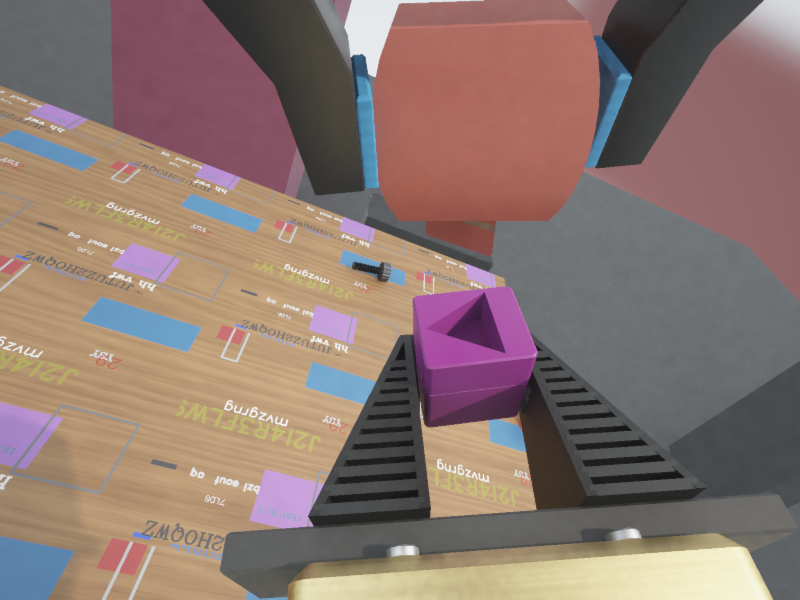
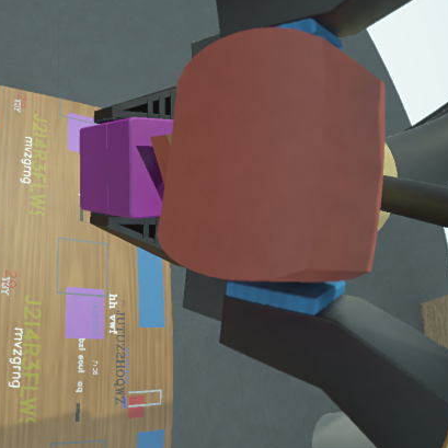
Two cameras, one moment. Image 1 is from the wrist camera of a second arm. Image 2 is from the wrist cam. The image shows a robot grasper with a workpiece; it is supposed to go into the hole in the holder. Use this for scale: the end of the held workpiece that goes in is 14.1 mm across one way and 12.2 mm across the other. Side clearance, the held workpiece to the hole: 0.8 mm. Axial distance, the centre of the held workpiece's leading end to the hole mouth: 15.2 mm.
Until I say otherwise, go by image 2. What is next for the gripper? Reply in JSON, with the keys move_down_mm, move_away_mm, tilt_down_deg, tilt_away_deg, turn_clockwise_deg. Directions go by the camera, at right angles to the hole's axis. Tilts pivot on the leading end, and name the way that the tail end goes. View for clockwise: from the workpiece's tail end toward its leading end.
{"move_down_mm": 0.2, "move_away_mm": 9.7, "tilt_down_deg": 0, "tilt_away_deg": 4, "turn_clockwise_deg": -11}

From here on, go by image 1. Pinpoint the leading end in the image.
[467, 235]

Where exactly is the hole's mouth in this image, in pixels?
[471, 323]

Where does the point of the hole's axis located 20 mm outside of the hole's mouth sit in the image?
[481, 249]

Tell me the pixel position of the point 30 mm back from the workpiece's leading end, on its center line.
[479, 70]

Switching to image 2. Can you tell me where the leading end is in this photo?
[176, 166]

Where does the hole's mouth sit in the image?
[165, 167]

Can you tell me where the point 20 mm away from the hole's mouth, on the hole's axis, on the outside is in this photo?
[230, 166]

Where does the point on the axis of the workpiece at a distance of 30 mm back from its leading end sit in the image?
[308, 164]

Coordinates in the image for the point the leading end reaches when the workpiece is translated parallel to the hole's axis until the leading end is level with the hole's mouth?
[131, 167]

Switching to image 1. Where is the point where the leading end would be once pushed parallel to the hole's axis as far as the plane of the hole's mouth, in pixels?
[462, 290]

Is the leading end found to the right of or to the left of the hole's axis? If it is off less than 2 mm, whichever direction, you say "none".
left

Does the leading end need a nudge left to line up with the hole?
no
